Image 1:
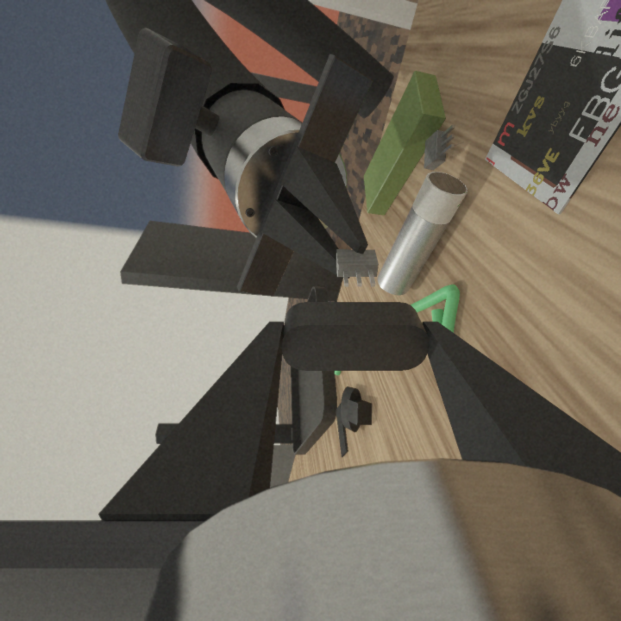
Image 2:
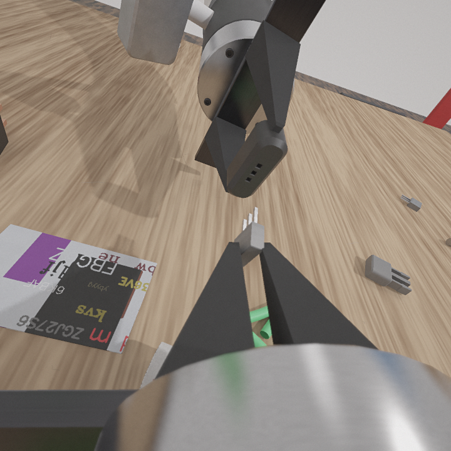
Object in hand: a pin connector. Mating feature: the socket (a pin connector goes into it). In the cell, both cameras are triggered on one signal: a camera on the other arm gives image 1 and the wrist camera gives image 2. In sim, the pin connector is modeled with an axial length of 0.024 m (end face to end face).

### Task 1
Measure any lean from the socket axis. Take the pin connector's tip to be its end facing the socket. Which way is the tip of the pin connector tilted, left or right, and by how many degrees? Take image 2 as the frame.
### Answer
Right, 6 degrees
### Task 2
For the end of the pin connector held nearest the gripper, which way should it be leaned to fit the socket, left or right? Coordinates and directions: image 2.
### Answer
right
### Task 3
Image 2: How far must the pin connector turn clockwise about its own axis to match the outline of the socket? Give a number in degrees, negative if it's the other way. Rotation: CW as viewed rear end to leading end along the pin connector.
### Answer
0
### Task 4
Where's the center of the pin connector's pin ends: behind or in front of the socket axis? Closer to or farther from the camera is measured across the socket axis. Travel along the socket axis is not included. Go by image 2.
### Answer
behind
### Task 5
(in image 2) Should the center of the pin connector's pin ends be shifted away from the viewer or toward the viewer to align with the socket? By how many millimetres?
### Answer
4.5 mm toward
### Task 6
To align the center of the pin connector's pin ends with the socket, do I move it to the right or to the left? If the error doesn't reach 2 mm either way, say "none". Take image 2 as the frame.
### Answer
right
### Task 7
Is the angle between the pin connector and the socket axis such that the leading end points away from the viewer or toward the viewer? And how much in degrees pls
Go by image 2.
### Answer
3° away
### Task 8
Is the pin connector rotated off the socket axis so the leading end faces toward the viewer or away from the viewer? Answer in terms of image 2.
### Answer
away
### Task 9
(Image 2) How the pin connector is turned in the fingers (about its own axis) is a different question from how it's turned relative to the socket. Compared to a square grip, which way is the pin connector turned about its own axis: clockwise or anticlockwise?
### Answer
clockwise
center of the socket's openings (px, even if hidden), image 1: (349, 317)
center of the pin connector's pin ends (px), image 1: (359, 285)
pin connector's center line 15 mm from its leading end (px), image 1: (356, 265)
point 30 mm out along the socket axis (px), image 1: (343, 277)
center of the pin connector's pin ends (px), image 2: (249, 214)
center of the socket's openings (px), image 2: (253, 173)
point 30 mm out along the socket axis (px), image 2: (258, 220)
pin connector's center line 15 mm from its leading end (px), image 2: (248, 240)
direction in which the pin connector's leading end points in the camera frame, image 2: [0.10, -0.78, 0.61]
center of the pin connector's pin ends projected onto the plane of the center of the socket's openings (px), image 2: (247, 180)
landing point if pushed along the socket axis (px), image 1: (367, 316)
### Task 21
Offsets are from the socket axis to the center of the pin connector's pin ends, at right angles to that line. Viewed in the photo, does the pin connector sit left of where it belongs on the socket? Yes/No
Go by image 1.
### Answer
No
